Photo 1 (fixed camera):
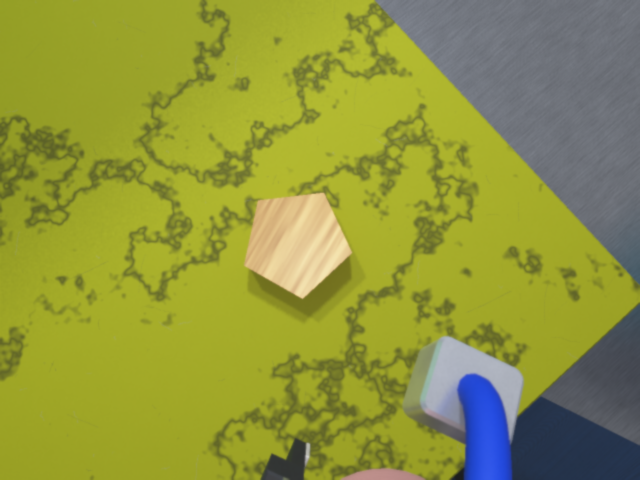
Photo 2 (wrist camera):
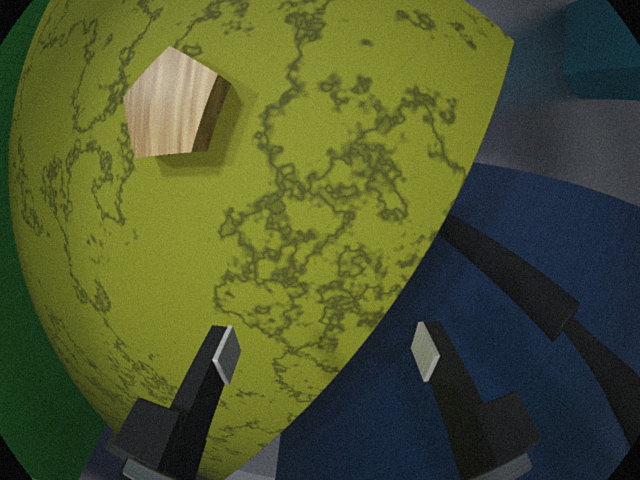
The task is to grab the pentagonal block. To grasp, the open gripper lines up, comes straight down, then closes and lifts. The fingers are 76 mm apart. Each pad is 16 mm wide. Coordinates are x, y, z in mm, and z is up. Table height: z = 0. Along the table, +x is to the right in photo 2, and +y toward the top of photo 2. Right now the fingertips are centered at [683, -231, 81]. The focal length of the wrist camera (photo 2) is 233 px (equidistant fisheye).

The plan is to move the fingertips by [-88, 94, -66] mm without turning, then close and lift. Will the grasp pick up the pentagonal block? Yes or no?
No
